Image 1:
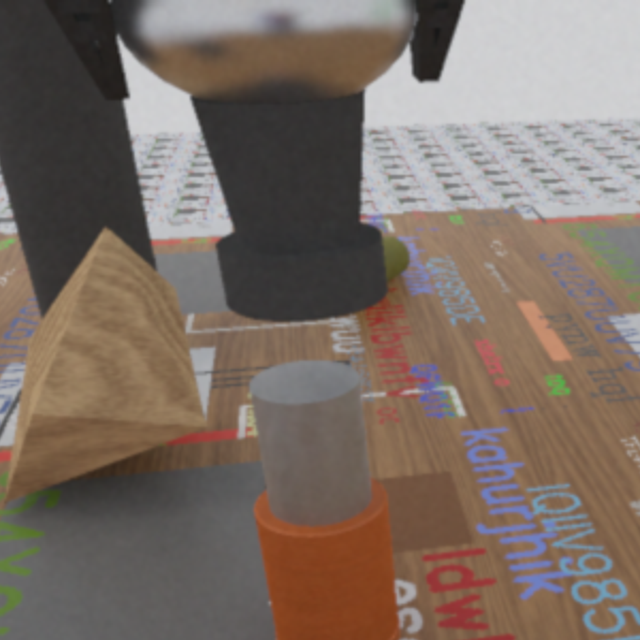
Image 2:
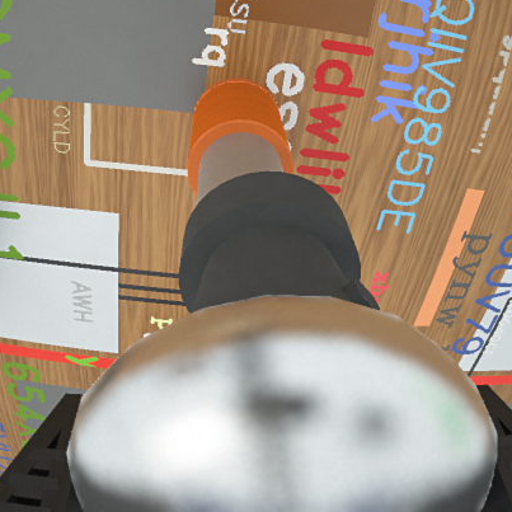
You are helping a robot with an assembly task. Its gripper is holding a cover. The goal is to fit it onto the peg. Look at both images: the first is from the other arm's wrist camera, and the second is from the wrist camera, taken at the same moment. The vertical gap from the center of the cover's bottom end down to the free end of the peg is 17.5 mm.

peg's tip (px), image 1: (305, 381)
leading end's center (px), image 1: (308, 296)
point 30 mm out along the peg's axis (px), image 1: (287, 249)
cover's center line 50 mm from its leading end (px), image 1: (272, 49)
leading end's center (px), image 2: (266, 246)
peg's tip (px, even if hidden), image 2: (244, 226)
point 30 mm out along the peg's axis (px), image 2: (250, 306)
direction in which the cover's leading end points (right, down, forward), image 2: [0.00, -0.48, 0.88]
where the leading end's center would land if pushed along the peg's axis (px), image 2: (261, 205)
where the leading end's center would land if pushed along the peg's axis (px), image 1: (317, 368)
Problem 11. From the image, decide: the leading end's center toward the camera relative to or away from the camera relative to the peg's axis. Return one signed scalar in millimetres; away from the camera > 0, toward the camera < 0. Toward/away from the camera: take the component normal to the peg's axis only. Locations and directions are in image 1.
6.5
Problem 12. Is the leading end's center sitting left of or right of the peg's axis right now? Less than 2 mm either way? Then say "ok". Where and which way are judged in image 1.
right
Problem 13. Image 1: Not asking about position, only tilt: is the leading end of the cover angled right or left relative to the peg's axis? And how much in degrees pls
right, 1°
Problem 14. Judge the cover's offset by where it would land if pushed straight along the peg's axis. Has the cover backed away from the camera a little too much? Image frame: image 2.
No
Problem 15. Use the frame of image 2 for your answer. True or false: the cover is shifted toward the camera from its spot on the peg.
True
